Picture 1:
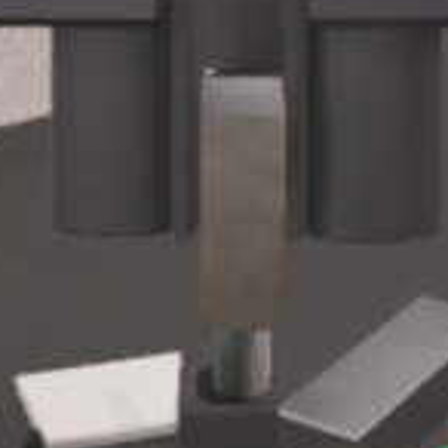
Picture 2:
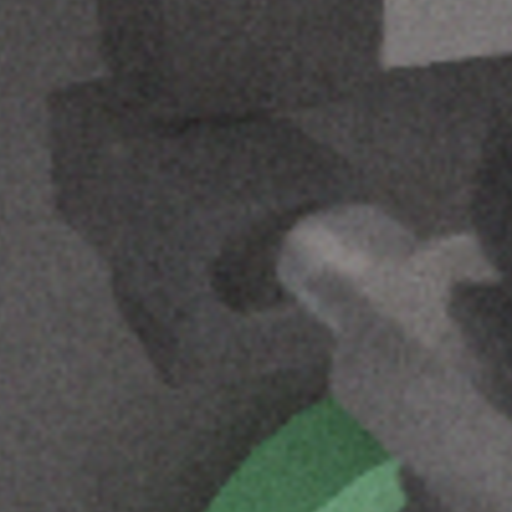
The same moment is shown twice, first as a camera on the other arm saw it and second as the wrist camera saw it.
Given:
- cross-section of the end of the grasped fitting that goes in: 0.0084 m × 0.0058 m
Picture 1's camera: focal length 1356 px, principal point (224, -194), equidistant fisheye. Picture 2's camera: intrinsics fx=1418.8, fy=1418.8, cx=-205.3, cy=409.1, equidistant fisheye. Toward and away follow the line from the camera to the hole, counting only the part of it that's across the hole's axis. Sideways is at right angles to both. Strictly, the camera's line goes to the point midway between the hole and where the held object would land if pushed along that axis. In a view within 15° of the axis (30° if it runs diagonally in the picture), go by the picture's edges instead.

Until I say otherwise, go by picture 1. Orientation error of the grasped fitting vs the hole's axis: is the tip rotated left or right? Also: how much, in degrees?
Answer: 0.0 deg

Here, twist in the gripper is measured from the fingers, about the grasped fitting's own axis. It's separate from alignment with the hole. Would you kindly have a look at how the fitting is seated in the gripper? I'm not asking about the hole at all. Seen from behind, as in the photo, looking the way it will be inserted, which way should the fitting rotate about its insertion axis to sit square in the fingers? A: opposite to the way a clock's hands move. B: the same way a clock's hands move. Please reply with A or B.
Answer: B

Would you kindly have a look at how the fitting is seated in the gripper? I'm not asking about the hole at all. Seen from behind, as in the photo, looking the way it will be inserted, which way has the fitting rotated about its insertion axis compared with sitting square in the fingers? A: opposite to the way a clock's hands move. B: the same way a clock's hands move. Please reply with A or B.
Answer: A

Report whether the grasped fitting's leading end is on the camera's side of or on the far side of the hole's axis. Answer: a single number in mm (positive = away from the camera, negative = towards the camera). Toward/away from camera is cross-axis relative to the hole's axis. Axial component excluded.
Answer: -2.7

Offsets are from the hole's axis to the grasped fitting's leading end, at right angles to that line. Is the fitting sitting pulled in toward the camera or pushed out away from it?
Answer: Pulled in toward the camera, 2.7 mm.

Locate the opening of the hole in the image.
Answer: (227, 380)

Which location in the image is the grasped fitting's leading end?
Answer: (241, 379)

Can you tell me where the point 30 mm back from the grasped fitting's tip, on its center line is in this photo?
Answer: (242, 115)

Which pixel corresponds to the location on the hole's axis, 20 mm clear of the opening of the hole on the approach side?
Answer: (227, 213)

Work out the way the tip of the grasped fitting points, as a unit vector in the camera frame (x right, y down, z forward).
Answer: [0.00, 0.99, 0.11]

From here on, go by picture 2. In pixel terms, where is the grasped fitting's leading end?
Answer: (331, 247)

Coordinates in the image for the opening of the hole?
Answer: (281, 264)

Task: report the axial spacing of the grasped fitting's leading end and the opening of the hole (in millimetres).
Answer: 1.7 mm

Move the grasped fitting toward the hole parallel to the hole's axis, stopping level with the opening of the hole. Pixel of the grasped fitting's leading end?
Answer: (317, 235)

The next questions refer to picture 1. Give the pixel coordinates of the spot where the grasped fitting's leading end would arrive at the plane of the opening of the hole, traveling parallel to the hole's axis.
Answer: (241, 392)
